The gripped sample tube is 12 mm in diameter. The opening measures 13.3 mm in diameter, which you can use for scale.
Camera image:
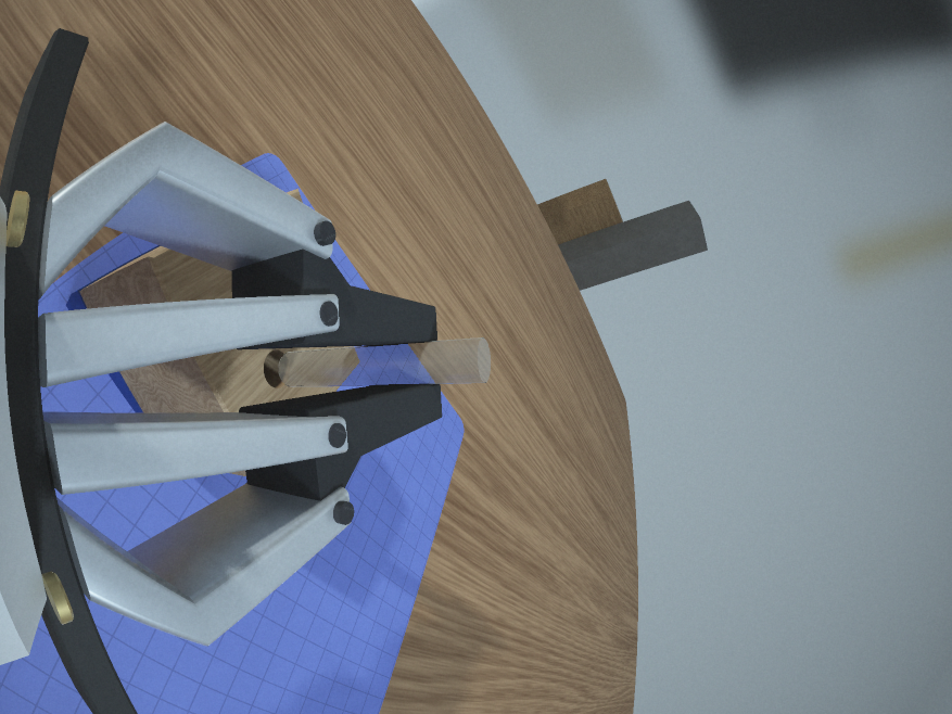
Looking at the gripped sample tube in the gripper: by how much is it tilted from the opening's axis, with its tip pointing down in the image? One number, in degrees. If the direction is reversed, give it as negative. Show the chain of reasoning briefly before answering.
Tip at (289, 369)
50 mm back along its center line: (422, 363)
If it were straight, that would be at (422, 363)
The difference has a component of 0.1 px up in the image
At about 3.59 px/mm, that's 0.1 / 3.59 = 0.0 mm
Its rear end leans asin(0.0 / 50) = 0° that way
Final answer: 0
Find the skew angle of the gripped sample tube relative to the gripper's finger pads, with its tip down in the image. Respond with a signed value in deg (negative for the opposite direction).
0
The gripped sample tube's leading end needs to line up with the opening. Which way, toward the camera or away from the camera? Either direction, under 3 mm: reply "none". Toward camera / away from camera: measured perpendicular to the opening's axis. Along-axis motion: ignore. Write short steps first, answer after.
Tip at (289, 369), opening at (277, 369)
Gap along the axis ≈ 6.4 mm
Pushed straight in, it lands at (276, 370)
Its miss has a component of 1.1 px toward the camera
Scale that way ≈ 1.98 px/mm
Offset = 1.1 / 1.98 = 0.6 mm
Final answer: none
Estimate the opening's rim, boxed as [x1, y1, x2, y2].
[263, 350, 289, 388]
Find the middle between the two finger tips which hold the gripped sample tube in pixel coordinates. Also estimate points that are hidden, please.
(405, 363)
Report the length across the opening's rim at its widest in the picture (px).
38 px
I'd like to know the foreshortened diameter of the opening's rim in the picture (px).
26 px
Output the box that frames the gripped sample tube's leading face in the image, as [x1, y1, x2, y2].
[278, 353, 299, 385]
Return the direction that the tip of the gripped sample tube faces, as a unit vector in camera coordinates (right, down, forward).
[-0.92, 0.05, 0.38]
